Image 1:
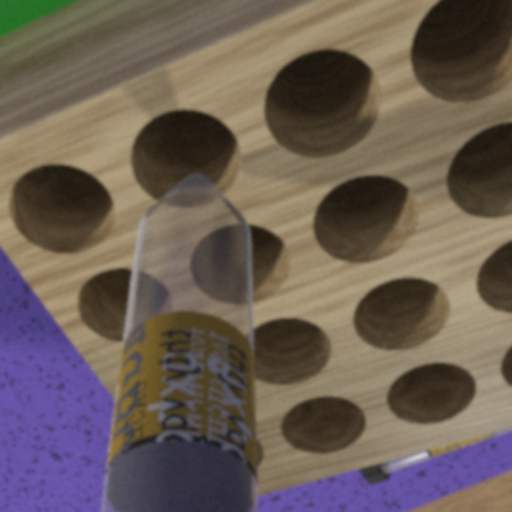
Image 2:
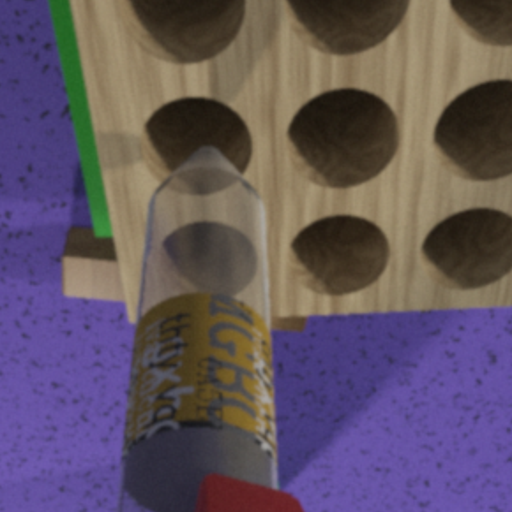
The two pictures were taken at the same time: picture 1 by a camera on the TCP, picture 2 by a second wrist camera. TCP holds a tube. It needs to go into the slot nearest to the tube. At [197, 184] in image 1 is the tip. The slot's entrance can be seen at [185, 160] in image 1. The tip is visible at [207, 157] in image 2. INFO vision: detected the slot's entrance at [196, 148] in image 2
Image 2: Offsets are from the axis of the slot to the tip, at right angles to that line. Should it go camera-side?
No.
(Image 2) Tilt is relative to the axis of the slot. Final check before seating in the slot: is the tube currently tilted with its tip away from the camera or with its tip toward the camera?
It is tilted with its tip 2° toward the camera.
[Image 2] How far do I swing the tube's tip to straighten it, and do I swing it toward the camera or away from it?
2°, away from the camera
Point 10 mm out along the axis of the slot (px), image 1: [185, 184]
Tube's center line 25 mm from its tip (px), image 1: [193, 250]
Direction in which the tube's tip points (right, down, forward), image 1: [0.03, -0.70, 0.71]
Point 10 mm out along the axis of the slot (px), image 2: [194, 172]
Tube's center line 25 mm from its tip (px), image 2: [205, 227]
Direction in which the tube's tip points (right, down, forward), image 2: [0.00, -0.72, 0.70]
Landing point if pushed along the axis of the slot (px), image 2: [208, 141]
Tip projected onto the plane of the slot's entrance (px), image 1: [197, 168]
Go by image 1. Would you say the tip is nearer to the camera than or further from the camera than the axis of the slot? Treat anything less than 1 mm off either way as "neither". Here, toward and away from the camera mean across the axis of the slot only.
Further
